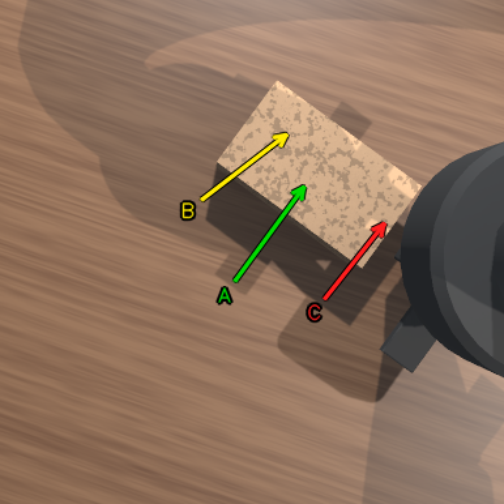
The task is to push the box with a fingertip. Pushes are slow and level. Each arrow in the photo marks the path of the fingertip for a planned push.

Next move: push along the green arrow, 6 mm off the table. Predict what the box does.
It slides along with almost no turn.
